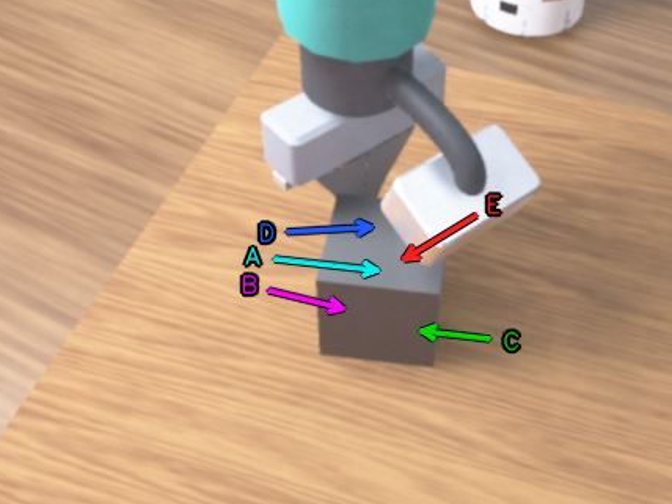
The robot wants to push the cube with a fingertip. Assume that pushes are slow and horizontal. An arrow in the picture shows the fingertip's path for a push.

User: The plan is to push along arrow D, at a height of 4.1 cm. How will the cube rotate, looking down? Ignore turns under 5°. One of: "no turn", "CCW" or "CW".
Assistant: CW
